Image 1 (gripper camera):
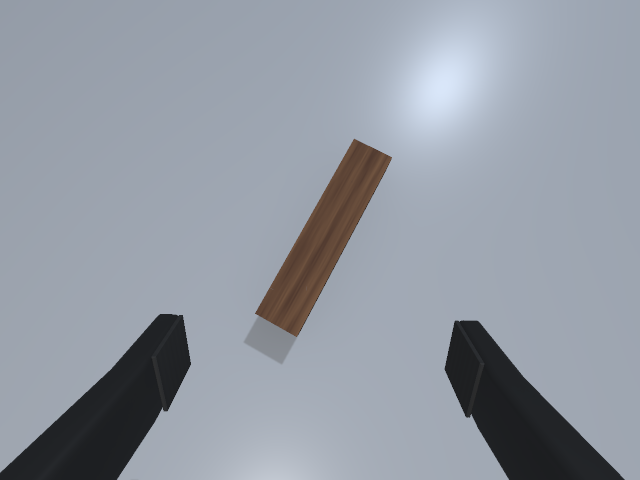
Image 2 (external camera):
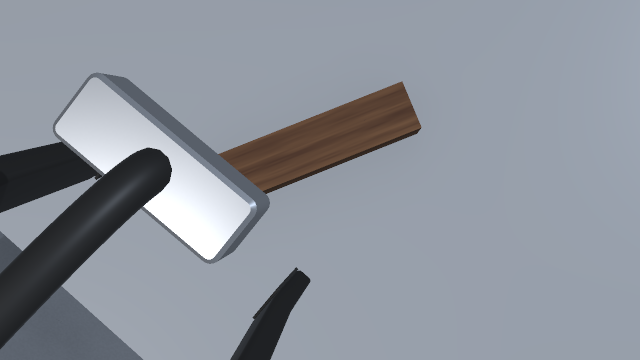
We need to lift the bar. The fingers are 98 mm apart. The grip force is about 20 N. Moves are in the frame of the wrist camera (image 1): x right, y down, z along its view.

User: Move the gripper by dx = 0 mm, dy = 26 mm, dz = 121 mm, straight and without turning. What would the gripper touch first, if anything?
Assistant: The table

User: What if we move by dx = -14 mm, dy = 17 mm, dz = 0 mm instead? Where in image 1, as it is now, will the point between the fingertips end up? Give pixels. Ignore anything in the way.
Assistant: (280, 387)

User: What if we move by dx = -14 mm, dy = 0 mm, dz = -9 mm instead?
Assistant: (276, 351)

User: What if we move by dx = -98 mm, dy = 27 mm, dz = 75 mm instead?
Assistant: (155, 349)

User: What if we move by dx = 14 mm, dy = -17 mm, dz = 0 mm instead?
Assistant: (355, 297)

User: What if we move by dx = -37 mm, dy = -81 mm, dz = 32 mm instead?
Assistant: (239, 149)

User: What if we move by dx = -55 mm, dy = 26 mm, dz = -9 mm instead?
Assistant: (161, 424)

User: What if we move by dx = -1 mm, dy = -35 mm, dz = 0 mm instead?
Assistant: (314, 248)

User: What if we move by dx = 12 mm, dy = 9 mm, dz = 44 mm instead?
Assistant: (341, 333)
